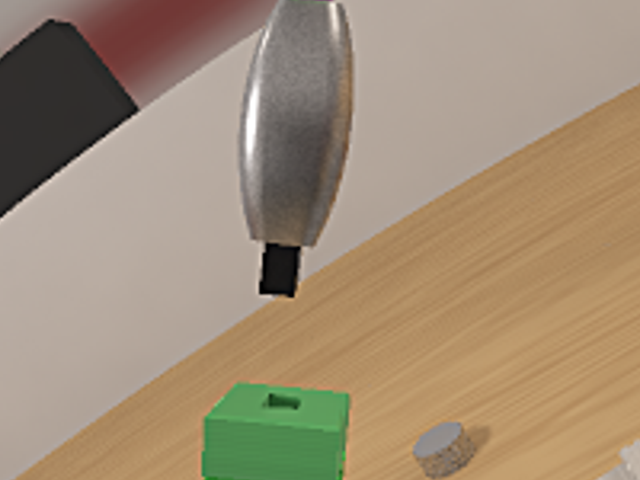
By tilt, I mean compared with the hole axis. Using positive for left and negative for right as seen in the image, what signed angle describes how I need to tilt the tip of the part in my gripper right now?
-3°
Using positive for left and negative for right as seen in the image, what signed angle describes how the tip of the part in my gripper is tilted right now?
3°
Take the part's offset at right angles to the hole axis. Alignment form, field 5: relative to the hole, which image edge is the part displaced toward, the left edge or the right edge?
Left edge
